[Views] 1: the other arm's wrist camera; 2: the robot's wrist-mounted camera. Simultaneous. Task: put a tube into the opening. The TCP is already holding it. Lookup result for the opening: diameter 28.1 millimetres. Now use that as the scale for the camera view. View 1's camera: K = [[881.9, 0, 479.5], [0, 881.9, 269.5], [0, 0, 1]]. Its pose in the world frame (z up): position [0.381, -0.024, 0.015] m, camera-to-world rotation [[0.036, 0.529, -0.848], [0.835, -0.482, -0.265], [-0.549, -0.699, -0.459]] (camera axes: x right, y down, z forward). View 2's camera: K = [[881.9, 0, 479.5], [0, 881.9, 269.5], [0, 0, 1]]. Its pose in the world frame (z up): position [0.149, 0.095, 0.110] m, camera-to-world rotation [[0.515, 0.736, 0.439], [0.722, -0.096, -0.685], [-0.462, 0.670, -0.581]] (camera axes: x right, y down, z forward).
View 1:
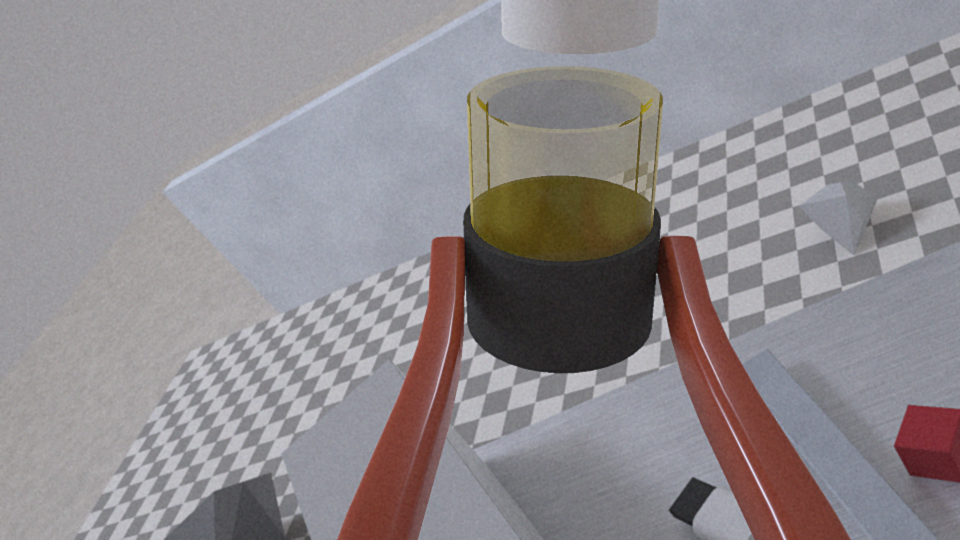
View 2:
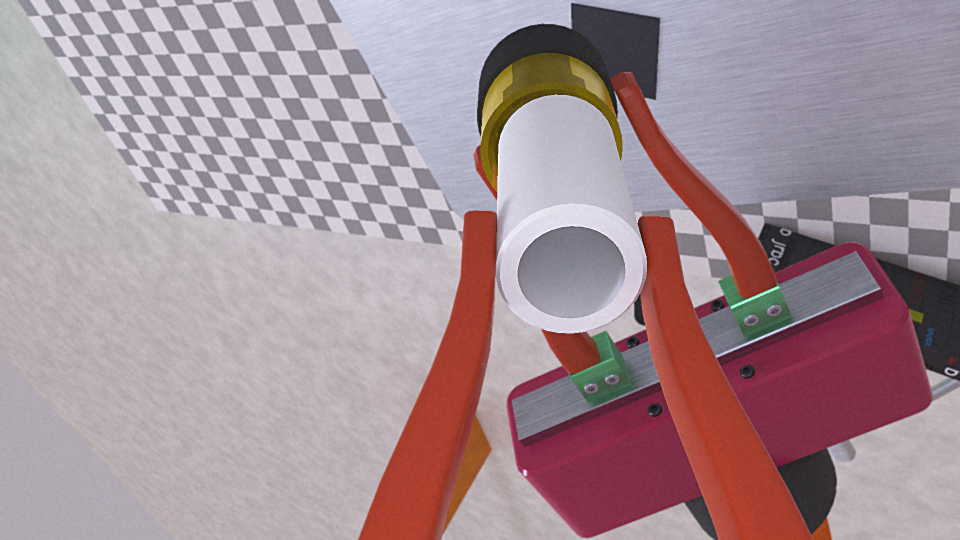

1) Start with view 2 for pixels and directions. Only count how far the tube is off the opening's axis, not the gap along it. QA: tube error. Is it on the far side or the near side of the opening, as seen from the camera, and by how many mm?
Near side, 4.4 mm
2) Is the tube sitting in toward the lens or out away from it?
in
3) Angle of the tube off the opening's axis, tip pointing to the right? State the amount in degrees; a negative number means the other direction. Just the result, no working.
0.4
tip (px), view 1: (578, 30)
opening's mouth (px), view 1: (564, 96)
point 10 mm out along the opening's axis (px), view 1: (565, 41)
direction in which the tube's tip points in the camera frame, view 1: [0.04, 0.85, 0.52]
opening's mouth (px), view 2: (551, 150)
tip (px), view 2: (556, 150)
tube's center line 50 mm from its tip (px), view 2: (569, 258)
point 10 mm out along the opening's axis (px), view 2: (553, 167)
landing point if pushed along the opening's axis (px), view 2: (554, 133)
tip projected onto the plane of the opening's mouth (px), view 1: (576, 89)
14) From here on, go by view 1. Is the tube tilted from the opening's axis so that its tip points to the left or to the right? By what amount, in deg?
right, 0.5°
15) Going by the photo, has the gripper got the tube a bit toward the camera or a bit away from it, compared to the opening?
A bit away from the camera, 3.9 mm.
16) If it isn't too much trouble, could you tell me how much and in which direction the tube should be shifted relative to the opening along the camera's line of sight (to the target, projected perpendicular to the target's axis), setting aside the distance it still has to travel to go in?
3.9 mm toward the camera
